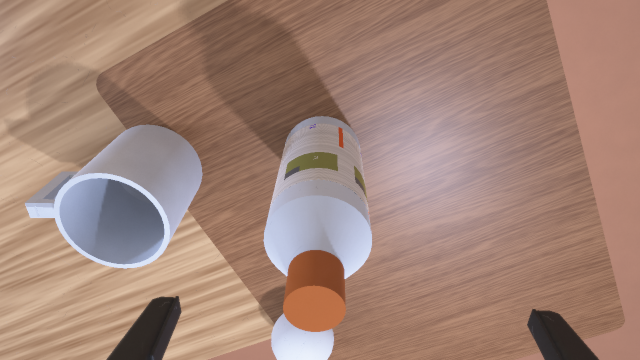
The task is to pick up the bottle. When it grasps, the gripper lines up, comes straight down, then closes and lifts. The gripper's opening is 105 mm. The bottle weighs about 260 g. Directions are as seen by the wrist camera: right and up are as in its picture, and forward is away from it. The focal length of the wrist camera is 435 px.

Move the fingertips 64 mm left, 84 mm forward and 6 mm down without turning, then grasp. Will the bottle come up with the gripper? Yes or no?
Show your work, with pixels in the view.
Open fingertips: (105, 266) and (316, 274)
Their height above the table: 142 mm
Way in: a finger hits the bottle at (316, 304).
Answer: No
